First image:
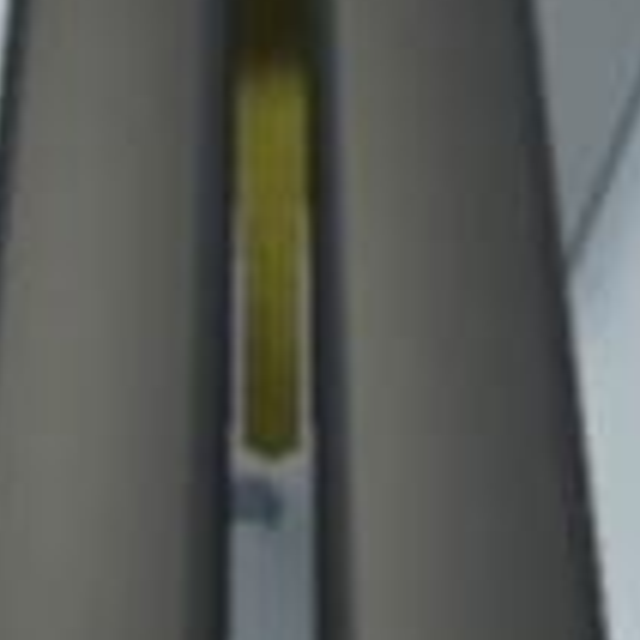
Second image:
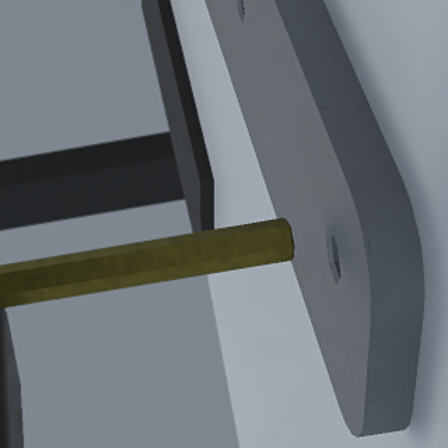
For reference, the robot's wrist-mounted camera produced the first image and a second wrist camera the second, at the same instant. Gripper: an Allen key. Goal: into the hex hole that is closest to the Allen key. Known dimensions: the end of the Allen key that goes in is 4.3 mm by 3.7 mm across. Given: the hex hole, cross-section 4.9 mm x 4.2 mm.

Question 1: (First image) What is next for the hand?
Roll the Allen key 22 degrees clockwise, as seen from its back end. Move the Allen key 1.7 mm left and 1.9 mm toward the camera. Then push it straight in.
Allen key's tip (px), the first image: [271, 436]
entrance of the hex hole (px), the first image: [244, 502]
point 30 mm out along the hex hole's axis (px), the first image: [242, 143]
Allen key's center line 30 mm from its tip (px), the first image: [271, 72]
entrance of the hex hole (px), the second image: [332, 255]
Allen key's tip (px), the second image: [290, 238]
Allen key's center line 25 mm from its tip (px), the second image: [35, 281]
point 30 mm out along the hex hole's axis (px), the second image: [24, 306]
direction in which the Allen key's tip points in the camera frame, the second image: [0.98, -0.16, -0.07]
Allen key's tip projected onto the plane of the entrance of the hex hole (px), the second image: [326, 232]
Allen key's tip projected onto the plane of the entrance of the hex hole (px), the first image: [271, 475]
